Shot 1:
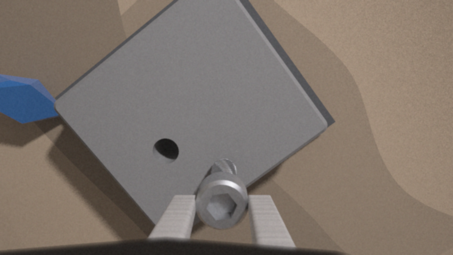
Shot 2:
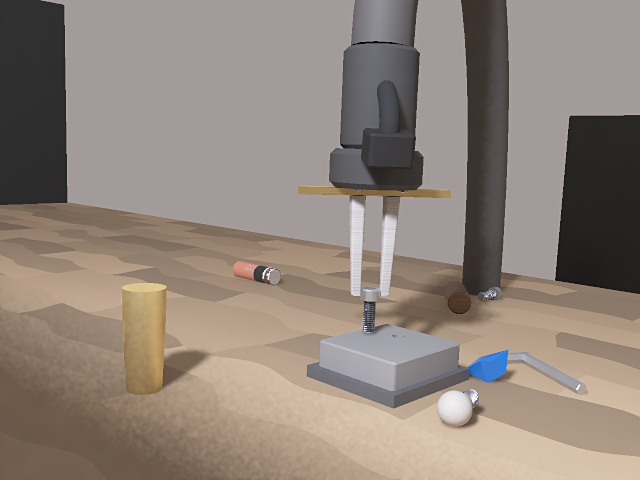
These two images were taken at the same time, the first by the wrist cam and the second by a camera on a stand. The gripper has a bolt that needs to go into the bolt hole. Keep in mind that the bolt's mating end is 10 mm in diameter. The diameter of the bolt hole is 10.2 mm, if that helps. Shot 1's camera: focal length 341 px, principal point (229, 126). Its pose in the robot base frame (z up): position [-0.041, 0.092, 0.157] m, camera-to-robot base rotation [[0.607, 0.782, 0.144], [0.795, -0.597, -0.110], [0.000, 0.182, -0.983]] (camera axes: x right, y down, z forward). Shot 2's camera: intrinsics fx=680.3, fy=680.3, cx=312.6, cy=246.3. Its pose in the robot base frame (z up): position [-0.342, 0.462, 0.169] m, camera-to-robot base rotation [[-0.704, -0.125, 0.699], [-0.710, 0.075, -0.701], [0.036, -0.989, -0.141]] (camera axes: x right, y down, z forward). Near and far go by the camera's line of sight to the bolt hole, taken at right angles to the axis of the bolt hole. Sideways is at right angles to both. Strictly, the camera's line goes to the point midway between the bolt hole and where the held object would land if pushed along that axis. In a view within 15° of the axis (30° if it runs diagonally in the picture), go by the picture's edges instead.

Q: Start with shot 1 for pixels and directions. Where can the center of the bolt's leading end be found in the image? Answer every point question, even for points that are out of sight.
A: (223, 170)
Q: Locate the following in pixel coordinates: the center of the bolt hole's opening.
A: (165, 151)
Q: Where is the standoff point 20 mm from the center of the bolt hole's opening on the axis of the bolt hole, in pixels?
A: (154, 166)
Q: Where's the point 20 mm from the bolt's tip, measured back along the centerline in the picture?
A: (222, 188)
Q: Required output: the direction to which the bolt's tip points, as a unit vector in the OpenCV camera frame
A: [0.00, -0.18, 0.98]
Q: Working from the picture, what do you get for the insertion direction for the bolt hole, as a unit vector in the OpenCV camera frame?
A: [0.00, -0.18, 0.98]
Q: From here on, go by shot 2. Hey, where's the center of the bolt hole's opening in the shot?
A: (398, 336)
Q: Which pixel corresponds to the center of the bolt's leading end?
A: (368, 331)
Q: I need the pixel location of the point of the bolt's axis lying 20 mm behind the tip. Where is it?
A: (369, 306)
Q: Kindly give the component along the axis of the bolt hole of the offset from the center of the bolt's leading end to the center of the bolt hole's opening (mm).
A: 1.8
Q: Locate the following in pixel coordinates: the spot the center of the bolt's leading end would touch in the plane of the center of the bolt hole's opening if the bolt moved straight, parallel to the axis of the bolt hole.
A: (368, 333)
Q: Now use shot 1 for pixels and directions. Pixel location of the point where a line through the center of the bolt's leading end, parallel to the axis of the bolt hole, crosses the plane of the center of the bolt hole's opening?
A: (223, 168)
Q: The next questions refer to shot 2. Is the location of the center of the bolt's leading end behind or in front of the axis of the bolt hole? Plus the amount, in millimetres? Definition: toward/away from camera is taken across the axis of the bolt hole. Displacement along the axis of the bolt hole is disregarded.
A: 1.5 mm behind
